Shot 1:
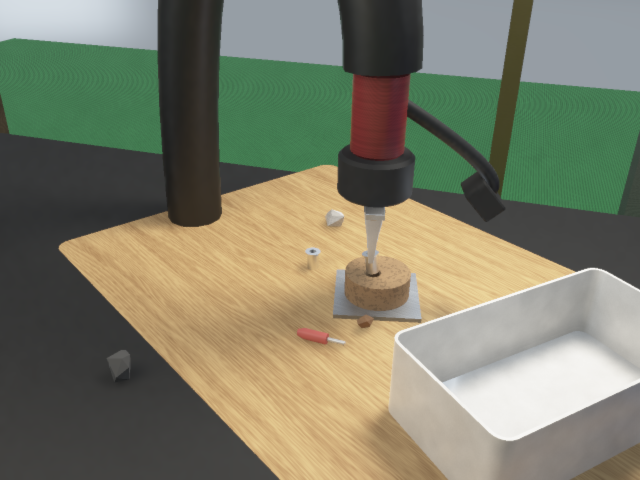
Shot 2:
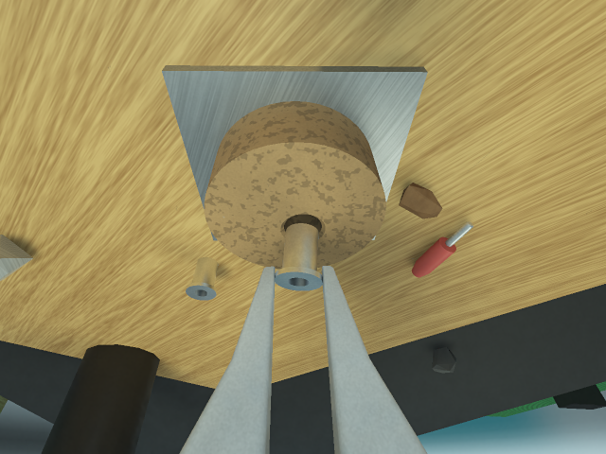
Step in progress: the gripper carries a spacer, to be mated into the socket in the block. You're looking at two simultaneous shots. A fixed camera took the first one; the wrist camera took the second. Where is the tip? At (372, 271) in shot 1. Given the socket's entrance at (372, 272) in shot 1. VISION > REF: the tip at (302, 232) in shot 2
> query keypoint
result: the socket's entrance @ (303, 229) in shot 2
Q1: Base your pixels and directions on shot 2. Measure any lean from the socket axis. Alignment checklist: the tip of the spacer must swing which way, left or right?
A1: left

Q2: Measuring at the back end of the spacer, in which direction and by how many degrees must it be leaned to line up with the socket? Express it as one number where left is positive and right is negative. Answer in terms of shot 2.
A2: -6°

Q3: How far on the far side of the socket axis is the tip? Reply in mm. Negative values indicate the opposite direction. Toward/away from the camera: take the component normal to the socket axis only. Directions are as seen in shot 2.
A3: 0.0

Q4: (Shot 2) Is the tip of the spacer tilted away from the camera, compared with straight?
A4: No

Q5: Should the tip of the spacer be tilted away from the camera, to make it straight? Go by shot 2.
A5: Yes
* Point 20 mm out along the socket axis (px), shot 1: (373, 256)
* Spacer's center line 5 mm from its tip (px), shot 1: (372, 267)
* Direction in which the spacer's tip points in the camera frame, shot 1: [0.14, 0.91, 0.38]
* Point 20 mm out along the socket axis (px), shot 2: (304, 272)
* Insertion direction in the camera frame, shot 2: [-0.01, -0.75, 0.66]
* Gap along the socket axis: 1.3 mm
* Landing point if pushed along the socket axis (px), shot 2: (302, 229)
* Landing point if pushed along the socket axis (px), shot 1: (372, 272)
